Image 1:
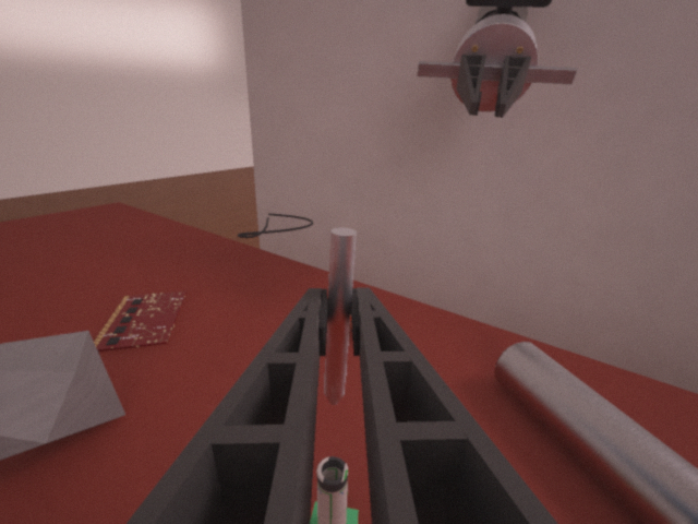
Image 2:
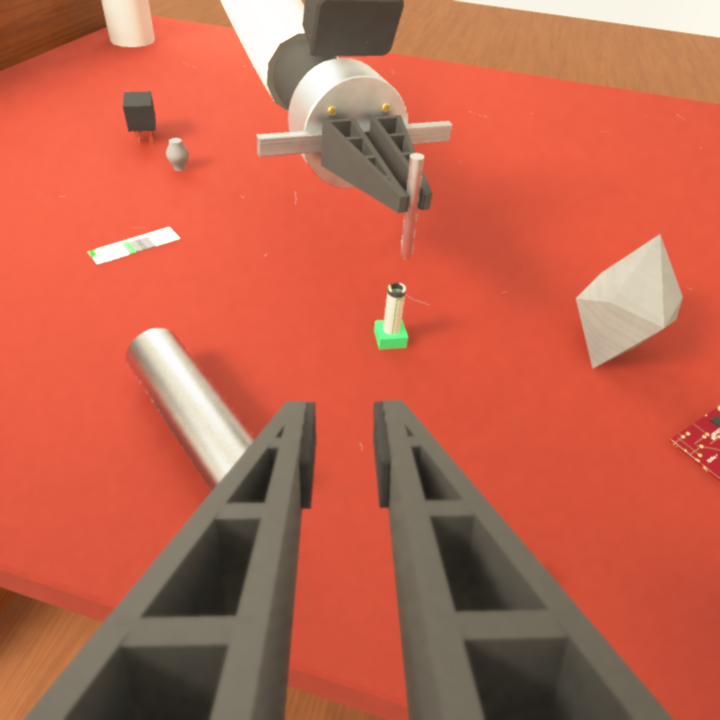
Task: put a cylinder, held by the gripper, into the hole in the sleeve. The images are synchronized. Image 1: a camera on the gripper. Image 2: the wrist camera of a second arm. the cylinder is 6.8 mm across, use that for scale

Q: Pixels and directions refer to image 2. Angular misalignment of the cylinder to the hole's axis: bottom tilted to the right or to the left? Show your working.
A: Bottom at (406, 258)
50 mm back along its center line: (415, 173)
If it were straight, that would be at (418, 173)
The difference has a component of 3.1 px to the left
At about 2.03 px/mm, that's 3.1 / 2.03 = 1.5 mm
Its back end leans asin(1.5 / 50) = 2° that way, so its bottom points to the right
So: Right

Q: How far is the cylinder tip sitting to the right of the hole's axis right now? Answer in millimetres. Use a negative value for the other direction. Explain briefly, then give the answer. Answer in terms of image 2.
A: Bottom at (406, 258), hole at (397, 287)
Gap along the axis ≈ 24.8 mm
Pushed straight in, it lands at (400, 293)
Its miss has a component of 4.6 px to the right
Scale that way ≈ 1.69 px/mm
Offset = 4.6 / 1.69 = 2.7 mm
So: 2.7

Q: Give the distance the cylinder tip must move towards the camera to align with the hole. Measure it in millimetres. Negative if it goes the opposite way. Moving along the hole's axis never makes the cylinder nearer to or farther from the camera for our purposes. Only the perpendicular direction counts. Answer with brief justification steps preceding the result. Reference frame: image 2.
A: Image 2: bottom at (406, 258), hole at (397, 287)
Image 1: bottom at (333, 401), hole at (332, 469)
Let g be the gap along the axis, d the offset away from image 2's camera, and s the offset to the right in image 2
s ≈ 2.7 mm
In image 2 it looks 16.7 mm out along the axis: 0.8 g + 0.6 d = 16.7
In image 1 it looks 19.5 mm out along the axis: 0.59 g - 0.71 d + 0.39 s = 19.5
Solving: g = 24.9 mm, d = -5.3 mm
So: -5.3

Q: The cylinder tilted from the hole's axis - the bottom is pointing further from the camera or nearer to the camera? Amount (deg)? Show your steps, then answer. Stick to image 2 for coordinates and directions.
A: If it were straight, the cylinder would be seen about 56° from end-on
It's seen about 55° from end-on
Its back end leans 56 - 55 = 1° nearer to the camera, so its bottom points further from the camera
So: Further, 1°
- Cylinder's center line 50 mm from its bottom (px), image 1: (341, 262)
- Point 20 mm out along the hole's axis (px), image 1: (332, 426)
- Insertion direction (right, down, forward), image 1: [-0.03, 0.92, 0.39]
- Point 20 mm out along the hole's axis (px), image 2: (401, 259)
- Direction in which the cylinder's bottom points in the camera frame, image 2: [-0.03, 0.70, 0.71]
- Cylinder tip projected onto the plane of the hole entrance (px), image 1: (333, 454)

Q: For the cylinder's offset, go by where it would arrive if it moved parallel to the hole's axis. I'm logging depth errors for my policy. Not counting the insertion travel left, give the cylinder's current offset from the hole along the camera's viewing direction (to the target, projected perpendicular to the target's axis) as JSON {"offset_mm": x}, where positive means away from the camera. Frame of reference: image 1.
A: {"offset_mm": 5.9}

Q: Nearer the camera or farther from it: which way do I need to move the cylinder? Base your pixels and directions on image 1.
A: Nearer the camera.
